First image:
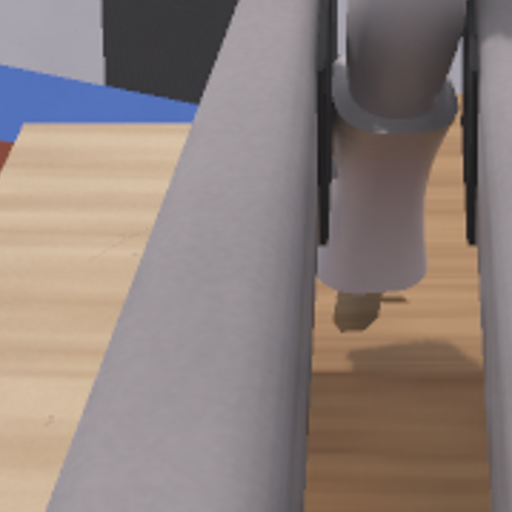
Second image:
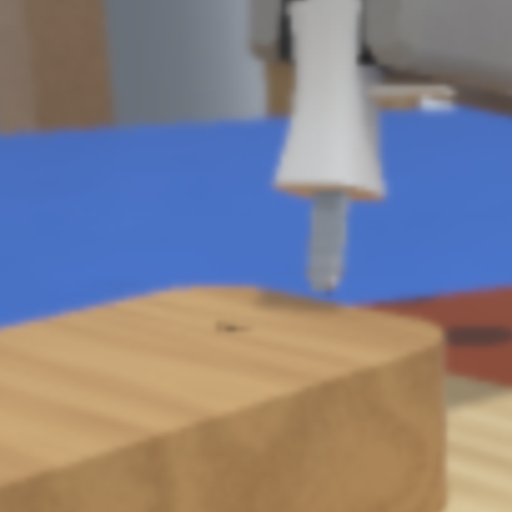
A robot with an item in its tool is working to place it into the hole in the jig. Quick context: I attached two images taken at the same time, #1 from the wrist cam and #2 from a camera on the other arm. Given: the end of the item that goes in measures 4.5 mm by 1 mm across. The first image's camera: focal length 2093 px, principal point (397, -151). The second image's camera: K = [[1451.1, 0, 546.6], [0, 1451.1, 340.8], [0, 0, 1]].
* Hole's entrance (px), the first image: (384, 299)
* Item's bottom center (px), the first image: (352, 329)
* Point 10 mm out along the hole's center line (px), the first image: (383, 210)
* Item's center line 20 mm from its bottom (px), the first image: (377, 182)
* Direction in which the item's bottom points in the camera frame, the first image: [-0.13, 0.81, 0.57]
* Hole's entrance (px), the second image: (232, 327)
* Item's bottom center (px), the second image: (321, 291)
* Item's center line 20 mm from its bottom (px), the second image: (336, 113)
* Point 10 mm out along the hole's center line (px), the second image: (225, 235)
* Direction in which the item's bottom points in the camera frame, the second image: [-0.07, 0.99, -0.07]
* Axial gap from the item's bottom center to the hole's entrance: 2 mm
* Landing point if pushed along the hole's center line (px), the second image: (322, 312)
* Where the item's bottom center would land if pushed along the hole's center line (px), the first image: (352, 350)
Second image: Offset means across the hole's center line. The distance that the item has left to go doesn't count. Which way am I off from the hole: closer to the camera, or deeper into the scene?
Deeper into the scene.
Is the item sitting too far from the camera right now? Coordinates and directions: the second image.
Yes
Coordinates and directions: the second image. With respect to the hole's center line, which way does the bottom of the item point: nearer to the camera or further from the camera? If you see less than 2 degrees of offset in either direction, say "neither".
Nearer
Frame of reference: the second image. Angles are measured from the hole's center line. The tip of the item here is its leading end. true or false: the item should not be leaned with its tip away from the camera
false
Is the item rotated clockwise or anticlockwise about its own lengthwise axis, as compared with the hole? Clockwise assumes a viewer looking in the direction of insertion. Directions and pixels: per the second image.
Anticlockwise
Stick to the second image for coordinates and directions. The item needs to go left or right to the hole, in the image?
Left
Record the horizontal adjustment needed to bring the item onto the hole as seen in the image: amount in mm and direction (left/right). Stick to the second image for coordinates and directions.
10 mm left
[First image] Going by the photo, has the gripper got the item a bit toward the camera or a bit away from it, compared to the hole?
A bit toward the camera, 10 mm.
